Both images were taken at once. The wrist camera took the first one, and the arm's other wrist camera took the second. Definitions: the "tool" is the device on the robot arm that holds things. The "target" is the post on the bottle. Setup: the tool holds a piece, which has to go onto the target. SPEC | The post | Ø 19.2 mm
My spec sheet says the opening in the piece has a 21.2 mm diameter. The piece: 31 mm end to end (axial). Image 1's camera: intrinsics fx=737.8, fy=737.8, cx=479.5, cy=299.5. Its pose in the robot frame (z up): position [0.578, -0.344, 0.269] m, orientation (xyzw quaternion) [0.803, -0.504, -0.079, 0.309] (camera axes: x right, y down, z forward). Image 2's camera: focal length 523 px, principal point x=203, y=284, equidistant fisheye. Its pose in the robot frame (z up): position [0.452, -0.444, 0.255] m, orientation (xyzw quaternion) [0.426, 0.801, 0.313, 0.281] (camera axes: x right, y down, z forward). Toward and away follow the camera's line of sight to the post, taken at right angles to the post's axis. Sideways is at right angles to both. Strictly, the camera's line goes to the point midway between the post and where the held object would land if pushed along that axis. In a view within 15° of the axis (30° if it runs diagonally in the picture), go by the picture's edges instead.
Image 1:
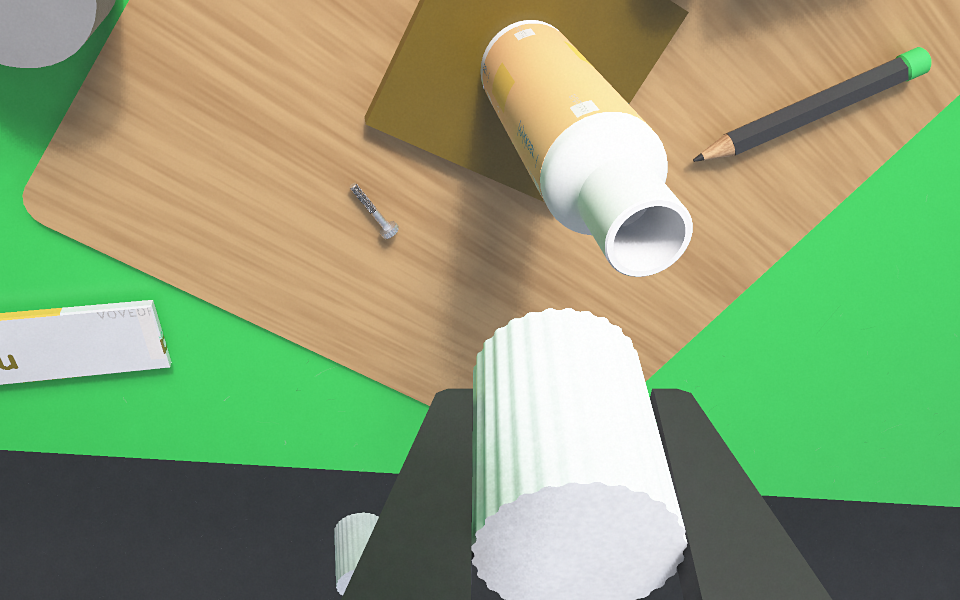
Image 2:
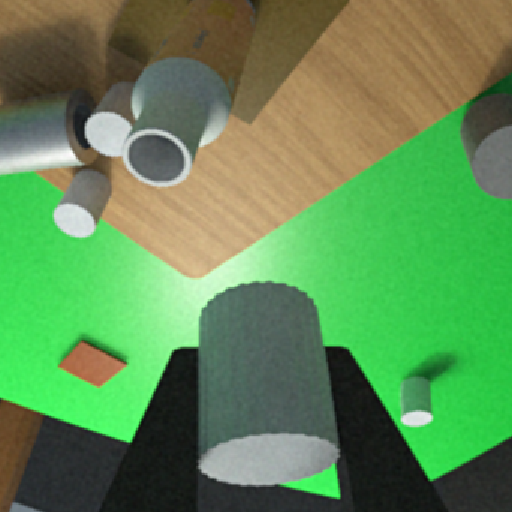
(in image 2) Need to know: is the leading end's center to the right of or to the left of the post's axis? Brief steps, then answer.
Leading end at x=258, y=320, post at x=156, y=158
Gap along the axis ≈ 43.5 mm
Pushed straight on, it lands at x=277, y=190
Its miss has a component of 125.7 px to the right
Scale that way ≈ 3.81 px/mm
Offset = 125.7 / 3.81 = 33.0 mm
Answer: right
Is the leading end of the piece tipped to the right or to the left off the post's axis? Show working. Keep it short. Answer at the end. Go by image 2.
Leading end at x=258, y=320
30 mm back along its center line: x=268, y=456
If it were straight, that would be at x=237, y=454
The difference has a component of 30.3 px to the right
At about 5.58 px/mm, that's 30.3 / 5.58 = 5.4 mm
Its back end leans asin(5.4 / 30) = 10° that way, so its leading end points to the left
Answer: left
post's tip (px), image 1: x=649, y=239
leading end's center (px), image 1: x=555, y=374
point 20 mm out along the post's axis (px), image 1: x=688, y=294
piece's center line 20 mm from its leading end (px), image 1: x=569, y=478
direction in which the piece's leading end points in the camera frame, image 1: [0.00, -0.58, 0.81]
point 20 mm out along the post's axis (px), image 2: x=135, y=206
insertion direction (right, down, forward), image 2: [0.18, -0.74, 0.65]
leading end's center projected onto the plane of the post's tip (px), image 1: x=497, y=229
